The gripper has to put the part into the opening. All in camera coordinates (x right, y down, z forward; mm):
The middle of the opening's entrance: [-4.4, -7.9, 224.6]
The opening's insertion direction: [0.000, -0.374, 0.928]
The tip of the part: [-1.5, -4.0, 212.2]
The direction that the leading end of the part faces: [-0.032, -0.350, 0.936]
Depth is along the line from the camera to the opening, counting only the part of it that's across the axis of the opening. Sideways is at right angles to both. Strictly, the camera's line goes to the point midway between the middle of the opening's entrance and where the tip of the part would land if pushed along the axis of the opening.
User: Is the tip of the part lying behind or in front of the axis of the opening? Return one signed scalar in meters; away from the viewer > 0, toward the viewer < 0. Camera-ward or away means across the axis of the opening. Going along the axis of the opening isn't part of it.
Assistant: -0.001
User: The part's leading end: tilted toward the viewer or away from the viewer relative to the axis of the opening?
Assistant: Away
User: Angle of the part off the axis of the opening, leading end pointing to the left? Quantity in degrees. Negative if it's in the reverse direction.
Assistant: 1.8
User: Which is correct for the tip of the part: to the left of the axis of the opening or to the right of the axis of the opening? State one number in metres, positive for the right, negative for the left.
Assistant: 0.003
